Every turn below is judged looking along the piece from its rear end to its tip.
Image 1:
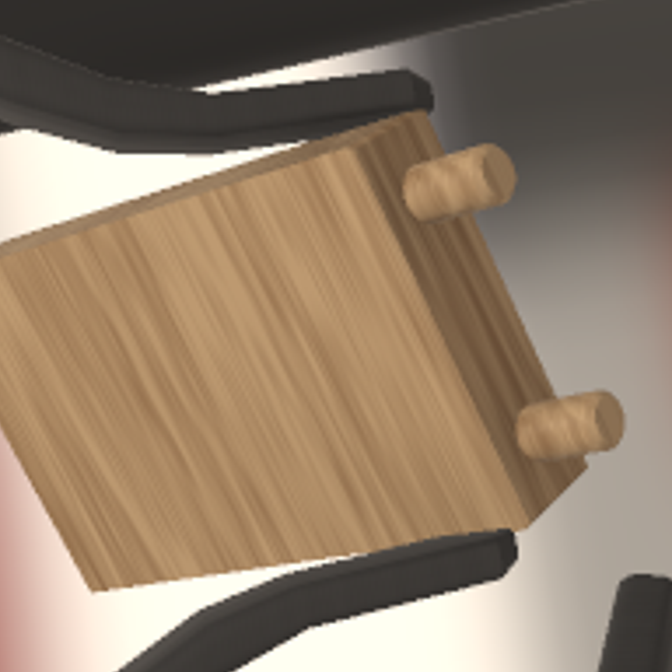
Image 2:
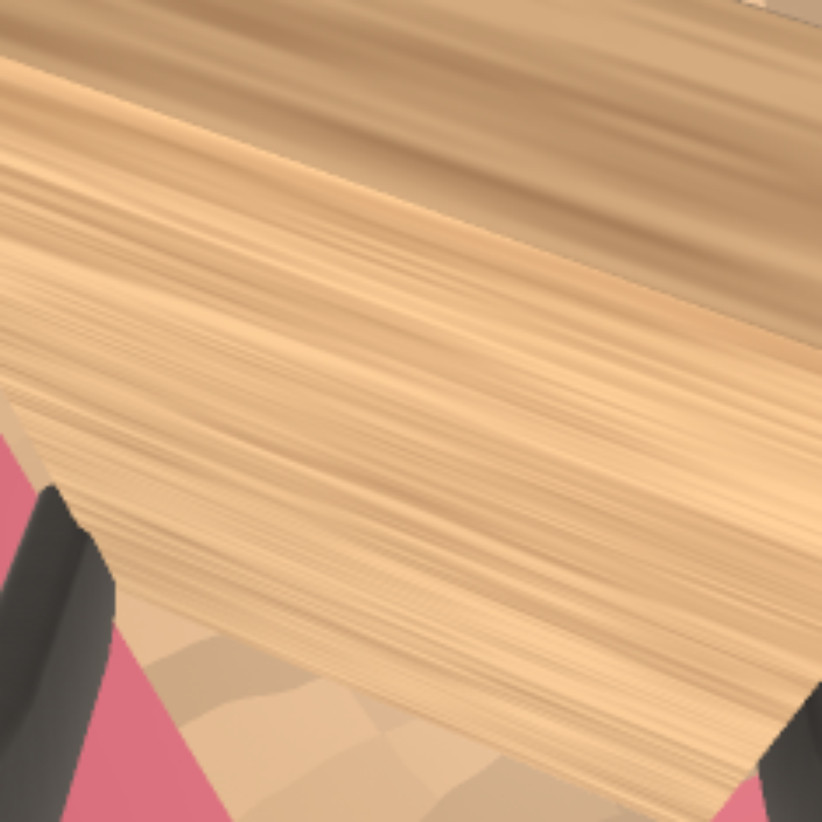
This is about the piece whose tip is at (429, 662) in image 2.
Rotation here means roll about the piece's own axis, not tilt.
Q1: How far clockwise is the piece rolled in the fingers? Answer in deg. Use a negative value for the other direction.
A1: 19
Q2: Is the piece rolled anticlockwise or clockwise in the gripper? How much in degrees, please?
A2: Clockwise, 19°
